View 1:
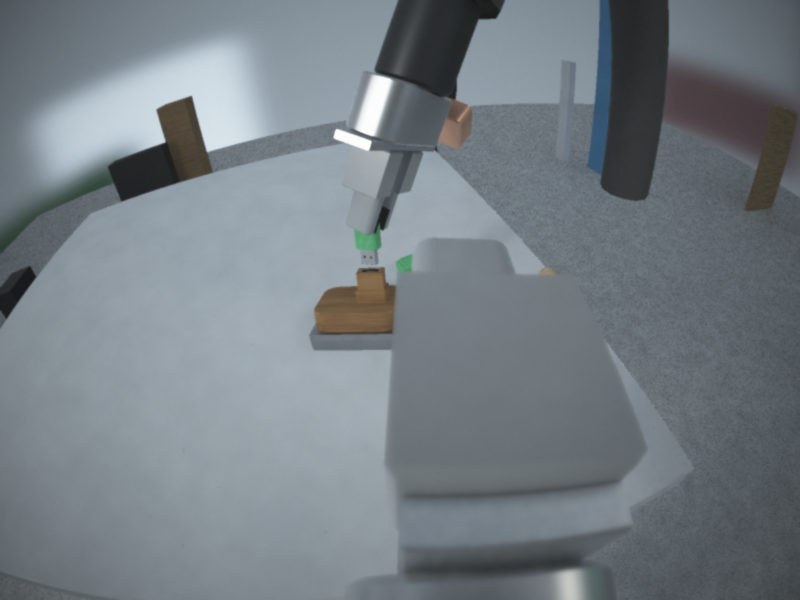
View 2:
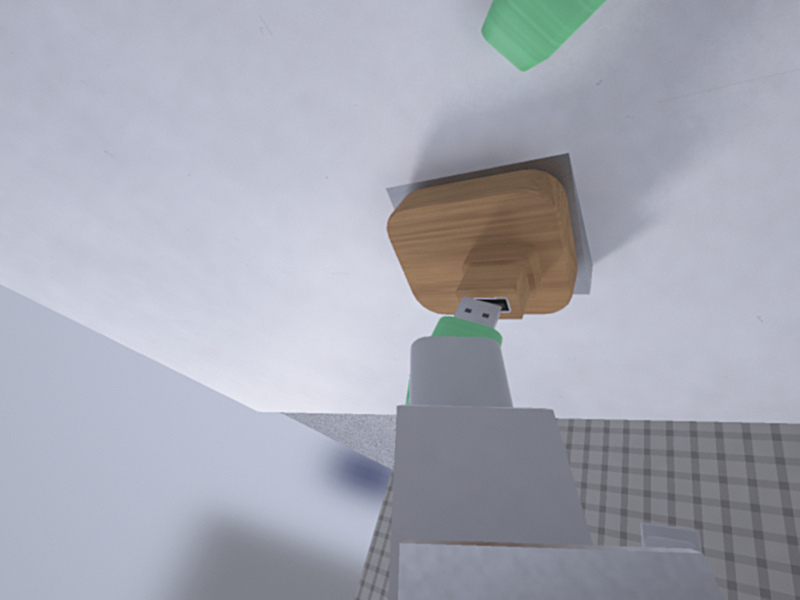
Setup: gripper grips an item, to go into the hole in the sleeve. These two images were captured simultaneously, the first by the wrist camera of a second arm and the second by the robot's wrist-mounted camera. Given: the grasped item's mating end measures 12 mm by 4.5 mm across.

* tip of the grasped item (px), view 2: (481, 306)
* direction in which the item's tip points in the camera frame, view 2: [0.40, -0.63, 0.66]
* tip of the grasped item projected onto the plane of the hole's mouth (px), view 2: (484, 297)
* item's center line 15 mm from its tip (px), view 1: (368, 243)
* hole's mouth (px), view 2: (488, 305)
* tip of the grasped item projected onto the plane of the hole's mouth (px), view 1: (370, 268)
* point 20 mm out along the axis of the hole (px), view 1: (367, 244)

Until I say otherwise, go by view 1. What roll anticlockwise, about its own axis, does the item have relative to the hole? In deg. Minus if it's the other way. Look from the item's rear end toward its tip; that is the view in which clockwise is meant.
-21
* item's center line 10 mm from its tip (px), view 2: (471, 328)
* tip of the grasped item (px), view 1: (370, 263)

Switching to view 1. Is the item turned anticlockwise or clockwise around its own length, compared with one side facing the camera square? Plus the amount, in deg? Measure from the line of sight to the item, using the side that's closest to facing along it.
Can't tell exactly from this view: probably between 57 deg clockwise and 28 deg clockwise. A closer look or another angle would help.
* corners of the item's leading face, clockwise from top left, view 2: (463, 295), (501, 306), (499, 316), (461, 306)
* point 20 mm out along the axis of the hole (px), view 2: (469, 350)
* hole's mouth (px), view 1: (370, 270)

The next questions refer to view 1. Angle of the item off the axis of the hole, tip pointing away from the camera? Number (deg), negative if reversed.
0

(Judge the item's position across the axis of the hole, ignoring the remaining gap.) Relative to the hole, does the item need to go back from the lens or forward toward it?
Forward toward the lens, 3.2 mm.

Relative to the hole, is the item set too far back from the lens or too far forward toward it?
Too far back from the lens, 3.2 mm.
